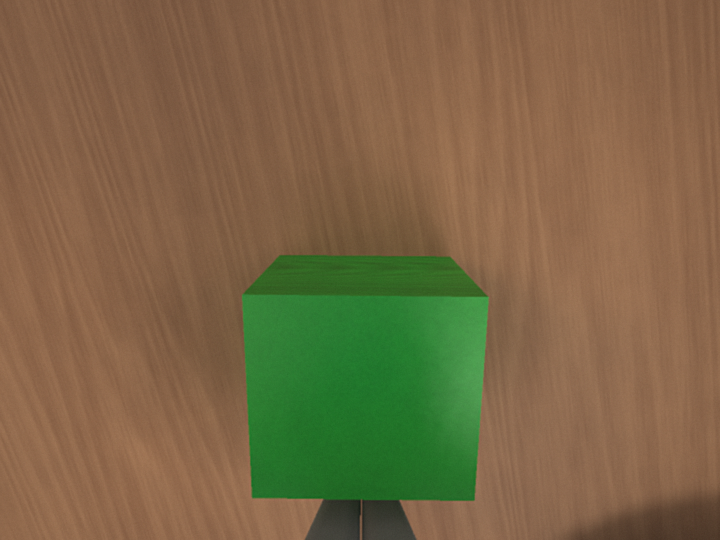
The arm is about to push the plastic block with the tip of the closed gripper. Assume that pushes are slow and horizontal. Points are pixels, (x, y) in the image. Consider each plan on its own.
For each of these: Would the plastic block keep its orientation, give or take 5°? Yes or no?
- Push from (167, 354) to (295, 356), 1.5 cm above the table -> Yes
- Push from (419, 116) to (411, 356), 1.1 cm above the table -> No
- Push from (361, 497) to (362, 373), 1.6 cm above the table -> Yes
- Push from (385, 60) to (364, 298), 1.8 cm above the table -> Yes
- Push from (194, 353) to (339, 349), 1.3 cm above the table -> Yes
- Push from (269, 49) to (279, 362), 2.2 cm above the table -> No
